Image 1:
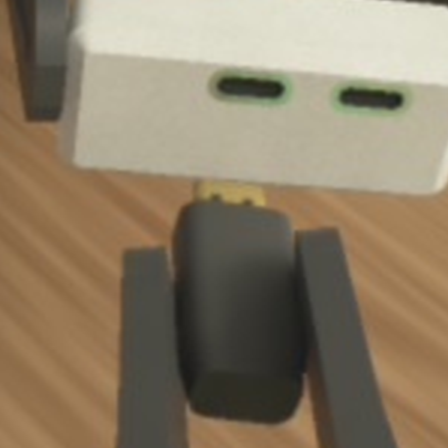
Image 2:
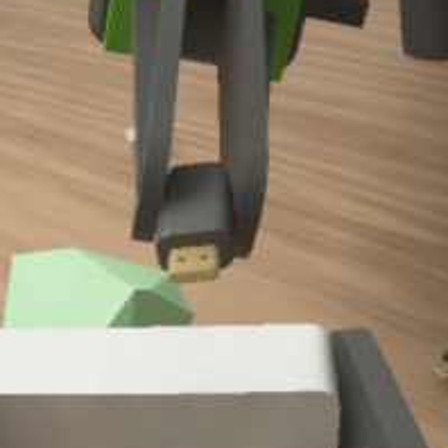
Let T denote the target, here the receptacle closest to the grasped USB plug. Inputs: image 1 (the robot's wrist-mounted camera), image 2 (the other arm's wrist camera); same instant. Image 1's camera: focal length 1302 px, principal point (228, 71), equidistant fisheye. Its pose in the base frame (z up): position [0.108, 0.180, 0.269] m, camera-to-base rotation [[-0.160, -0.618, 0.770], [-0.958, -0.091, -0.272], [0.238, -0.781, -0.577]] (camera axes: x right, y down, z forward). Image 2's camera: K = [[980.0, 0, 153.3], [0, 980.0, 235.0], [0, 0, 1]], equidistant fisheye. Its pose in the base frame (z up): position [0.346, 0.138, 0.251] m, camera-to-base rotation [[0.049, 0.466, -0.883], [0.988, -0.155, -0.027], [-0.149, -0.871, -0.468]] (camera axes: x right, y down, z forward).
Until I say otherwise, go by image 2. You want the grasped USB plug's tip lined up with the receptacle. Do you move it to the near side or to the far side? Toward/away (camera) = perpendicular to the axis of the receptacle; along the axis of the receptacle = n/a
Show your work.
Image 2: tip at (193, 276), receptacle at (161, 348)
Image 1: tip at (227, 189), receptacle at (250, 87)
Let g be the gap along the axis, d the offset away from image 2's camera, and s the offset to the right in image 2
s ≈ 4.0 mm
In image 2 it looks 11.7 mm out along the axis: 0.62 g - 0.78 d + 0.02 s = 11.7
In image 1 it looks 11.3 mm out along the axis: 0.58 g + 0.81 d - 0.12 s = 11.3
Solving: g = 19.5 mm, d = 0.6 mm
Final answer: Near side
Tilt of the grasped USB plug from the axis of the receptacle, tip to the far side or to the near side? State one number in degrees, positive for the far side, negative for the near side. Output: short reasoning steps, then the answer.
Tip at (193, 276)
30 mm back along its center line: (197, 184)
If it were straight, that would be at (197, 184)
The difference has a component of 0.0 px to the far side
At about 4.78 px/mm, that's 0.0 / 4.78 = 0.0 mm
Its rear end leans asin(0.0 / 30) = 0° that way
Final answer: 0
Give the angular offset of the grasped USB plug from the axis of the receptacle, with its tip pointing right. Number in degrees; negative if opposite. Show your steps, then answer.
Tip at (193, 276)
30 mm back along its center line: (197, 184)
If it were straight, that would be at (197, 184)
The difference has a component of 0.0 px right
At about 5.45 px/mm, that's 0.0 / 5.45 = 0.0 mm
Its rear end leans asin(0.0 / 30) = 0° that way
Final answer: 0
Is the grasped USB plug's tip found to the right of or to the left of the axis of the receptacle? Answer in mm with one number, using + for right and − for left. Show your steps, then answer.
Tip at (193, 276), receptacle at (161, 348)
Gap along the axis ≈ 19.6 mm
Pushed straight in, it lands at (189, 354)
Its miss has a component of 28.6 px right
Scale that way ≈ 7.1 px/mm
Offset = 28.6 / 7.1 = 4.0 mm
Final answer: 4.0
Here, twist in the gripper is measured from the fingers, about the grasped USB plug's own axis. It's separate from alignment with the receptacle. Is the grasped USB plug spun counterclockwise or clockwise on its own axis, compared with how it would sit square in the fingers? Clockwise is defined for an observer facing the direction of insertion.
Clockwise
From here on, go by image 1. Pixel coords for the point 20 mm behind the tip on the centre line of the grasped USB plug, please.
(238, 311)
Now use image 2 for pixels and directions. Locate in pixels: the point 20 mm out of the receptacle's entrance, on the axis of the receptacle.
(168, 270)
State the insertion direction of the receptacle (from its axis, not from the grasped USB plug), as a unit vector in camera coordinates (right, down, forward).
[-0.06, 0.53, -0.85]
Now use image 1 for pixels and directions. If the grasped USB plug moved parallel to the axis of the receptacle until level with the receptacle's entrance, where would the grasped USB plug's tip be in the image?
(218, 91)
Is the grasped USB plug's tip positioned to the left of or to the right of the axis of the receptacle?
Left
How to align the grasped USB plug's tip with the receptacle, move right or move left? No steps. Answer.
Right
